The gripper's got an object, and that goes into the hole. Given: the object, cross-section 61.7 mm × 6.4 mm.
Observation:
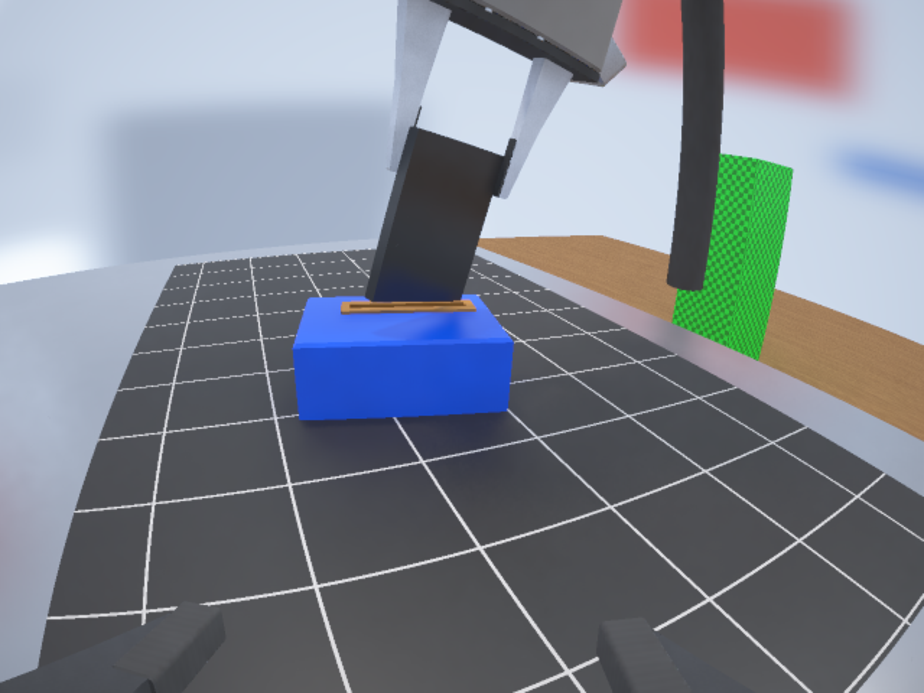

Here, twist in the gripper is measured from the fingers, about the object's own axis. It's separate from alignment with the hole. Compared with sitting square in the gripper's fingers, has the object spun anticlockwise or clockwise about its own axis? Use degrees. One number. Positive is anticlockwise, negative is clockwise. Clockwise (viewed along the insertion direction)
10
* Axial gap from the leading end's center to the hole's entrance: 8.4 mm

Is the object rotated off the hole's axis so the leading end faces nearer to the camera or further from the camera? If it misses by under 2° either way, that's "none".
none
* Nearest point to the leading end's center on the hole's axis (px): (408, 289)
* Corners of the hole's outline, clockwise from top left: (350, 303), (463, 301), (465, 305), (350, 307)
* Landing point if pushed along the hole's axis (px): (415, 315)

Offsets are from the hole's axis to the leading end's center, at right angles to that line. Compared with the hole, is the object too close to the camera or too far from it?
Too close

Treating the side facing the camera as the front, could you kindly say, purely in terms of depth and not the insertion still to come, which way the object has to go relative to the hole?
Toward the back
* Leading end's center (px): (416, 299)
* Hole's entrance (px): (407, 304)

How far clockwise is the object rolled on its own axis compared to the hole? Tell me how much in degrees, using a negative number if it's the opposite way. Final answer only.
-36
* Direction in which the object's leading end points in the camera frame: [-0.28, 0.90, 0.33]

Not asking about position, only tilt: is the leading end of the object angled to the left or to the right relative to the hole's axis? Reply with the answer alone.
Left

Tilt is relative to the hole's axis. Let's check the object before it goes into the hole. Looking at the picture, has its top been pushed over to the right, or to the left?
Right
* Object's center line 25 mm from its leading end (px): (429, 252)
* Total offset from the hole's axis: 19.0 mm
